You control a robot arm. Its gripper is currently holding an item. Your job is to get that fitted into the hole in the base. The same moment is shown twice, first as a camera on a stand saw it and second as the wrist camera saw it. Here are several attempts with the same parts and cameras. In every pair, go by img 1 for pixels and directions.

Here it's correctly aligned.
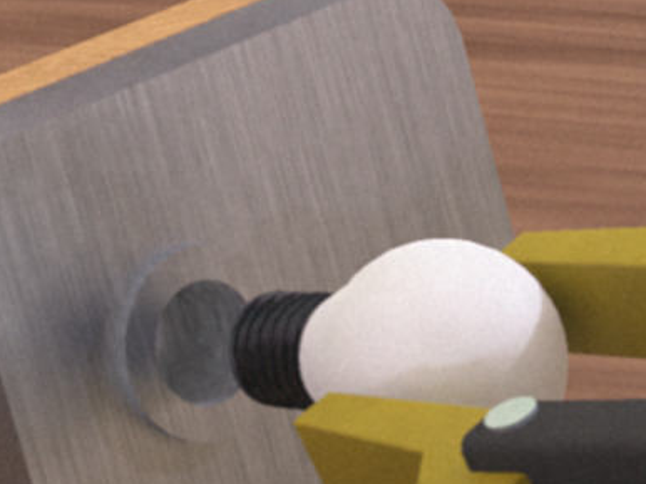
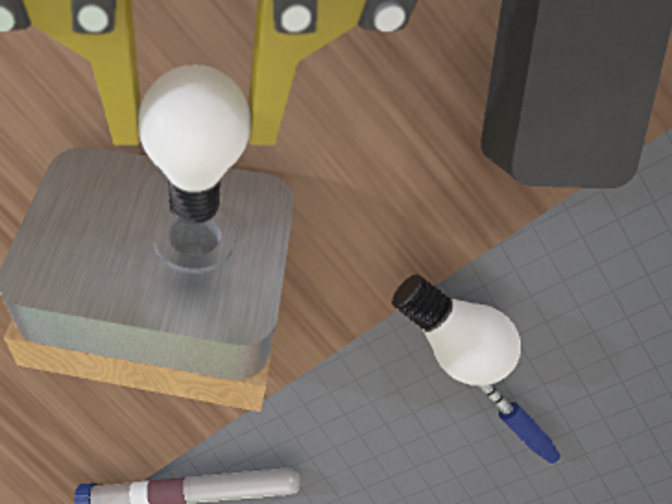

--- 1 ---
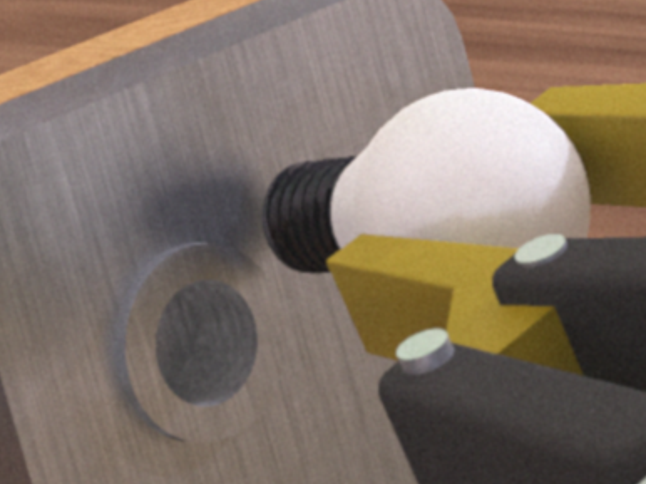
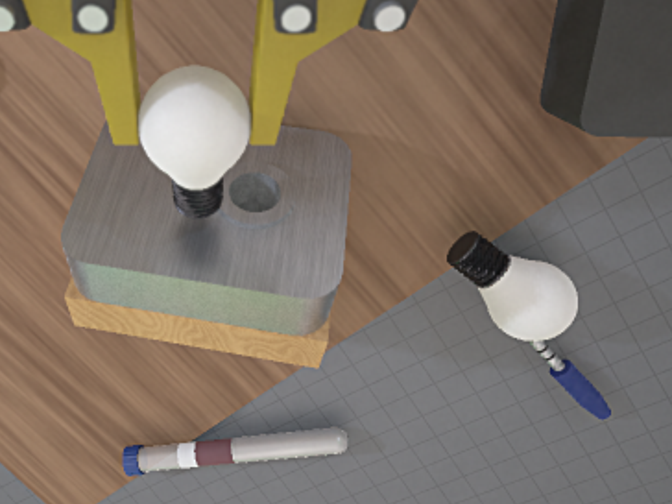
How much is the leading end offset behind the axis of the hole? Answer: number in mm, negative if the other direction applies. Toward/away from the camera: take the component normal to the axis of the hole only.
8.0
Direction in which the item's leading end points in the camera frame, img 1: [-0.57, 0.05, 0.82]

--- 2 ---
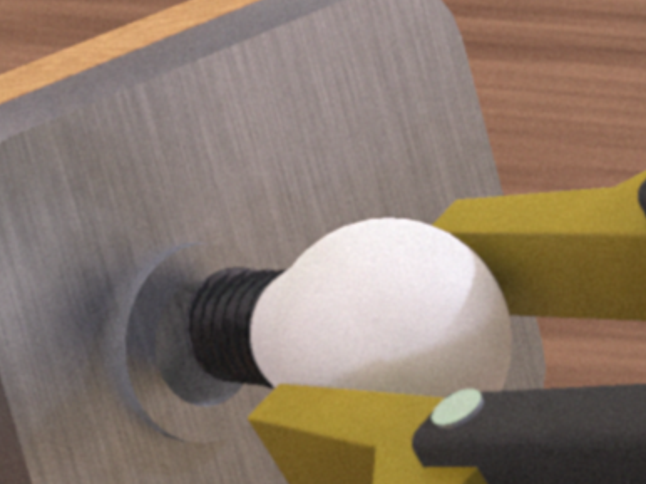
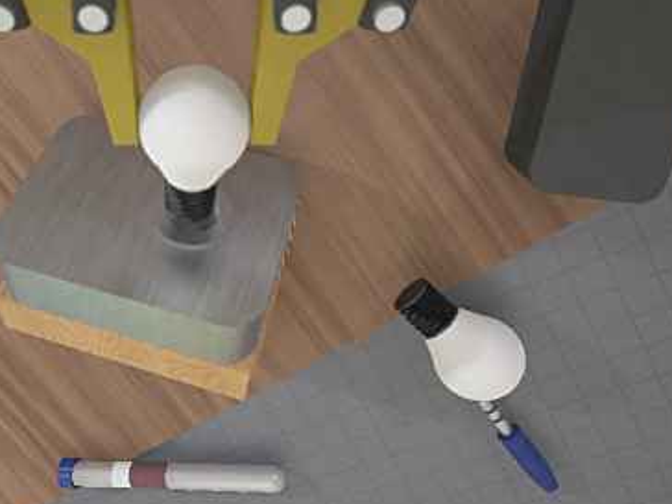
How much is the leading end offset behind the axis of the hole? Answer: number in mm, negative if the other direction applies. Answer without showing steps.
-0.8
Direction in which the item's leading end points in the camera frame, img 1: [-0.55, -0.01, 0.83]
